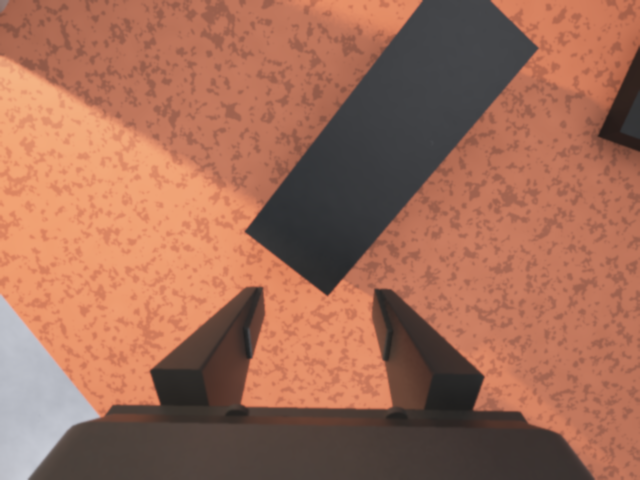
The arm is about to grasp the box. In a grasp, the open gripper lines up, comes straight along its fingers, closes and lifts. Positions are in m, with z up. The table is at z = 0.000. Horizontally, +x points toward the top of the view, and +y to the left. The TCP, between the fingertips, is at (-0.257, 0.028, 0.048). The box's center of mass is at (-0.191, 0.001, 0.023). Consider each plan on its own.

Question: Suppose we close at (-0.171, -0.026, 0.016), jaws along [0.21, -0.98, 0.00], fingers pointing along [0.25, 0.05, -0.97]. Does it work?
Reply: No

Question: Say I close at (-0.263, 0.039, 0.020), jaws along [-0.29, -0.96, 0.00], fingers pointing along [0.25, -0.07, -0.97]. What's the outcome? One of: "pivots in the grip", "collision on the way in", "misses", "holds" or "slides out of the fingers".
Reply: misses
